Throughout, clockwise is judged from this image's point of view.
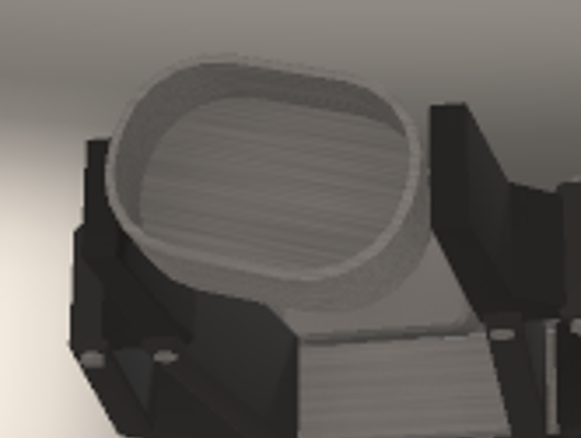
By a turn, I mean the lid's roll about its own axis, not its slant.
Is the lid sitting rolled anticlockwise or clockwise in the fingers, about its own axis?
clockwise
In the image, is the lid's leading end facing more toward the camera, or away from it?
toward
